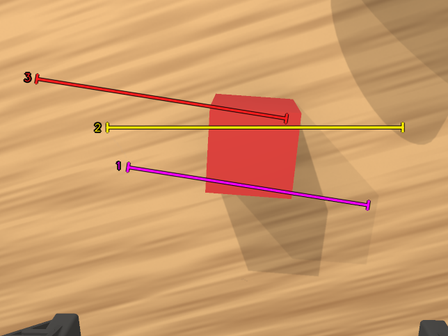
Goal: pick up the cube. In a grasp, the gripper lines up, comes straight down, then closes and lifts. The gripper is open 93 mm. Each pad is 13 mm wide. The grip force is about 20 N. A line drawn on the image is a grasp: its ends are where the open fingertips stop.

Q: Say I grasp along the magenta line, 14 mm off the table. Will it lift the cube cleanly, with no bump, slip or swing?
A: Yes.
